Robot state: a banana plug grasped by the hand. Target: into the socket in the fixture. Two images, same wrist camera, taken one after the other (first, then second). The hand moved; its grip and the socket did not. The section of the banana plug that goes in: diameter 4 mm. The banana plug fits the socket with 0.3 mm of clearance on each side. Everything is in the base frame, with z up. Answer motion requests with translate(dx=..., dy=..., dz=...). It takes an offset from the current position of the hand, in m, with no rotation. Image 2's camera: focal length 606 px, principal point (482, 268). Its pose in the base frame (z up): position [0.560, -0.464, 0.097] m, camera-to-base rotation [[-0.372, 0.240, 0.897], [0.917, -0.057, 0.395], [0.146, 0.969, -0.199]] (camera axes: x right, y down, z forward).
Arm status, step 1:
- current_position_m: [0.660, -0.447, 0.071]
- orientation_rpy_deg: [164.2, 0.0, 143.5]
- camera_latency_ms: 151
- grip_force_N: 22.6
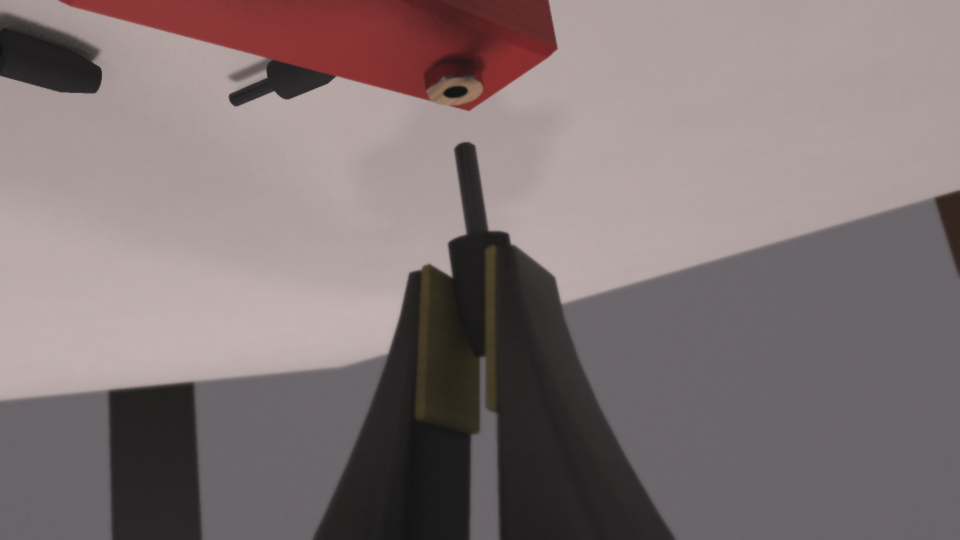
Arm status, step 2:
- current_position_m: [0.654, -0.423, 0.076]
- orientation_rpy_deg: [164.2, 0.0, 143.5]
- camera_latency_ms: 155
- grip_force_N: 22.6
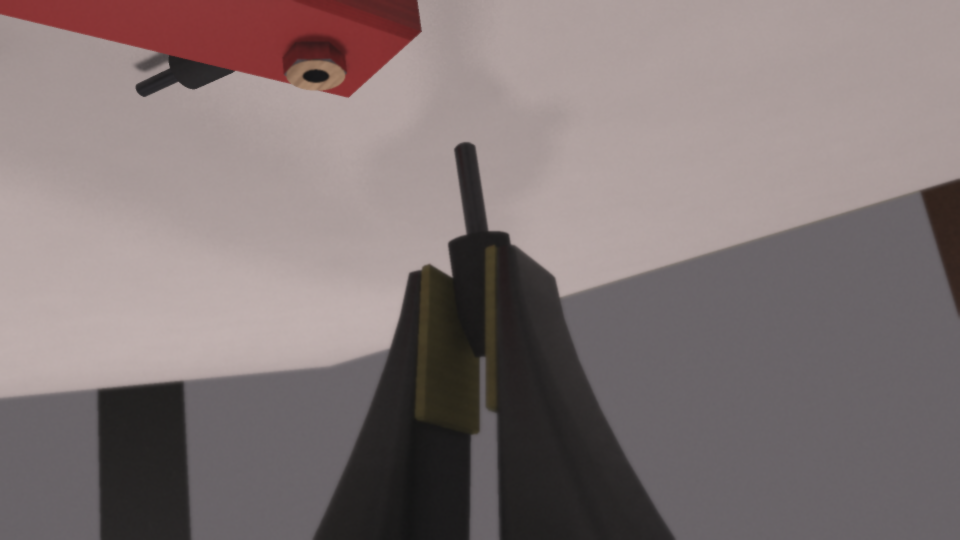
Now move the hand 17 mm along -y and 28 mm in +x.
translate(dx=0.028, dy=-0.017, dz=0.000)
